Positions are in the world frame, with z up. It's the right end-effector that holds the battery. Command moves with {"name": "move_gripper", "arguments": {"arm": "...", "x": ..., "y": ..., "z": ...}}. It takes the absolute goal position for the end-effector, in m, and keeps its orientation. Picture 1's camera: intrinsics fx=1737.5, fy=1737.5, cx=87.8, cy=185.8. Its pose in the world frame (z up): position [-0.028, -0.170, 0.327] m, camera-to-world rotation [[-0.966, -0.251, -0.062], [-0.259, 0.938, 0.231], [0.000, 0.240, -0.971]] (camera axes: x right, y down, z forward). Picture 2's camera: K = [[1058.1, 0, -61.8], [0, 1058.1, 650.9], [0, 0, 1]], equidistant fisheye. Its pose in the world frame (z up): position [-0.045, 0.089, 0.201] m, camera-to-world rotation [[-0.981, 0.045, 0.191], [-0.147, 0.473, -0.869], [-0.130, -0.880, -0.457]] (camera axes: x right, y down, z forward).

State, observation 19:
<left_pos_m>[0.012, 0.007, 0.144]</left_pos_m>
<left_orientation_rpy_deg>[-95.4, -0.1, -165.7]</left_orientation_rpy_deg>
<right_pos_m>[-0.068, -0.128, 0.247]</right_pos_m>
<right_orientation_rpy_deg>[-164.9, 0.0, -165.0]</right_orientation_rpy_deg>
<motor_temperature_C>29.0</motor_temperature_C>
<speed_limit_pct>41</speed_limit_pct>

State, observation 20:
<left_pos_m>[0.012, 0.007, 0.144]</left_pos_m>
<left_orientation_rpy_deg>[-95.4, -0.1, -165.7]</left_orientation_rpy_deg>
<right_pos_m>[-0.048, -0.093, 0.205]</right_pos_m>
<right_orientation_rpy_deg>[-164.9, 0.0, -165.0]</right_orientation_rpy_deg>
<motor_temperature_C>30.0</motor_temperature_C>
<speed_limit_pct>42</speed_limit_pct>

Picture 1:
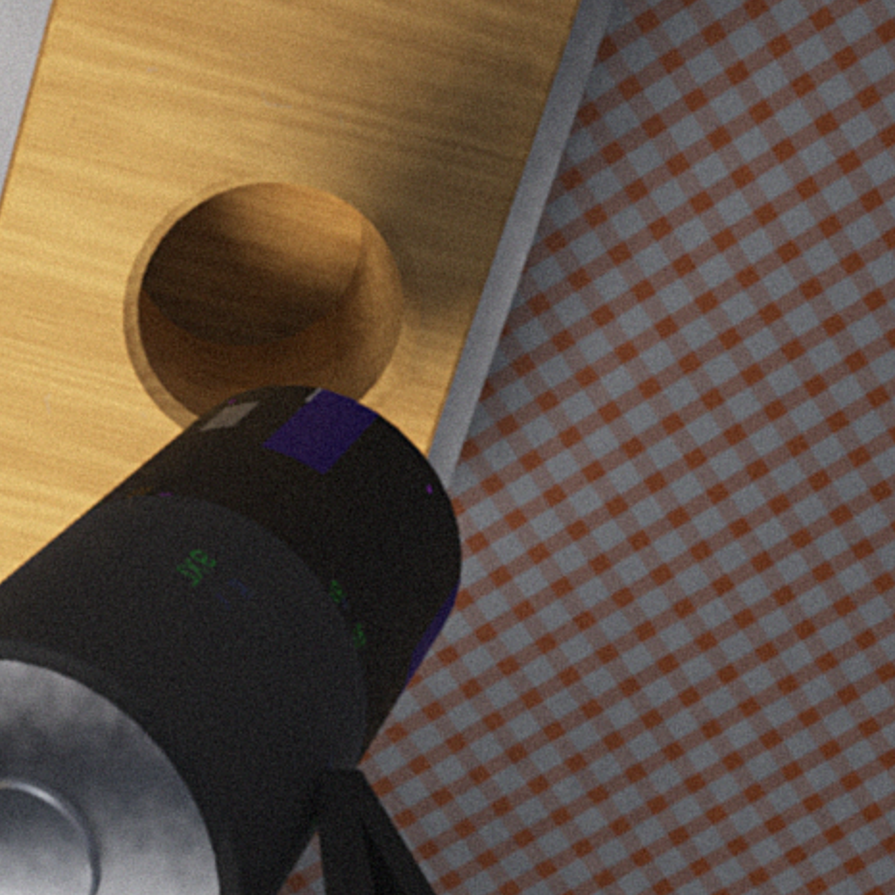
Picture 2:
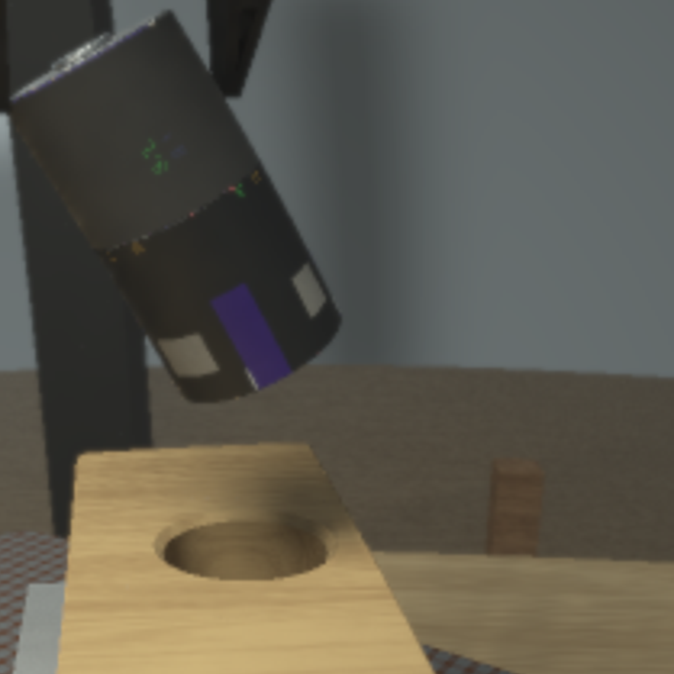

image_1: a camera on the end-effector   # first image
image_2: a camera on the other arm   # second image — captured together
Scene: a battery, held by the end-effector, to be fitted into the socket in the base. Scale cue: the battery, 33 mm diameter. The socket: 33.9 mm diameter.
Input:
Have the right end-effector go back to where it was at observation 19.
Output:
{"name": "move_gripper", "arguments": {"arm": "right", "x": -0.068, "y": -0.128, "z": 0.247}}

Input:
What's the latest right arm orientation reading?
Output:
[-164.9, 0.0, -165.0]

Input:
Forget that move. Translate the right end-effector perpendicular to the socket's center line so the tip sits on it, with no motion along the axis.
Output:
{"name": "move_gripper", "arguments": {"arm": "right", "x": -0.045, "y": -0.103, "z": 0.205}}
